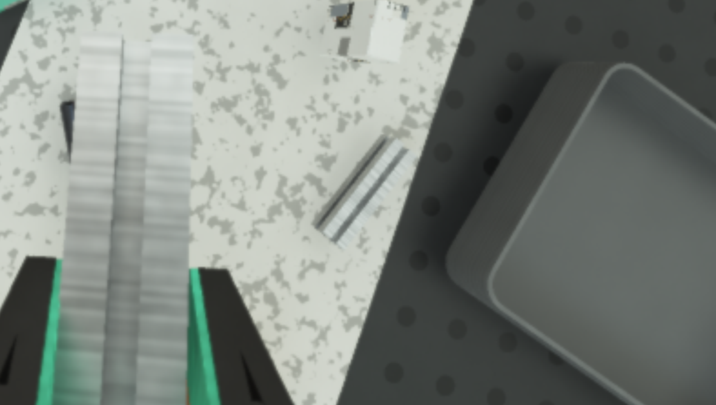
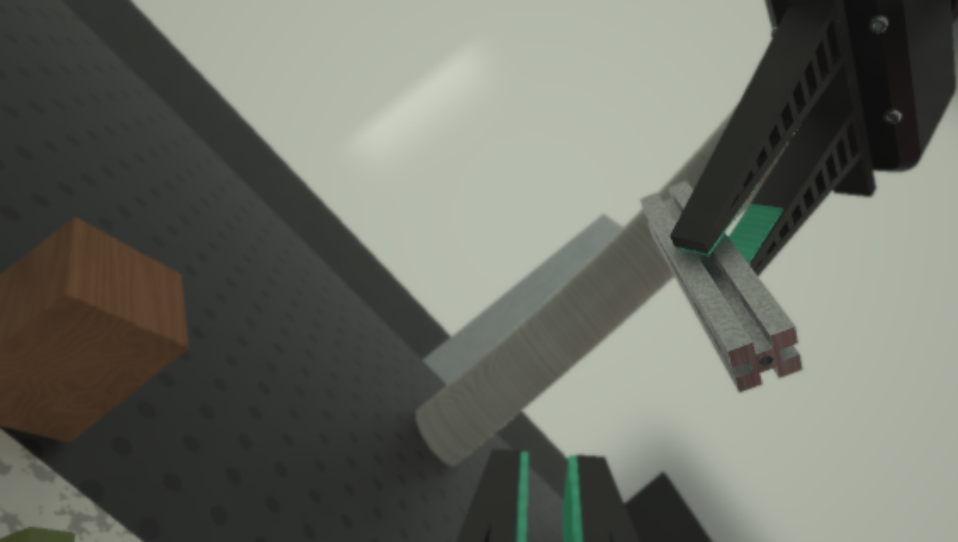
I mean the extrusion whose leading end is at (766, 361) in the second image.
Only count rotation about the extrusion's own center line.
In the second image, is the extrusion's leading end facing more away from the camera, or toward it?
Toward
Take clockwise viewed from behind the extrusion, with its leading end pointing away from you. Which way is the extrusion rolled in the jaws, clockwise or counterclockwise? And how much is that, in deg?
6° counterclockwise
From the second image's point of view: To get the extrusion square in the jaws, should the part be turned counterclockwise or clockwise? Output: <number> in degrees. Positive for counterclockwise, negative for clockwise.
6
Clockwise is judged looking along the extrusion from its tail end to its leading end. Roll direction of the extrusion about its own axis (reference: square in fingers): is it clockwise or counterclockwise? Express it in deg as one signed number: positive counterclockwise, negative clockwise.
6
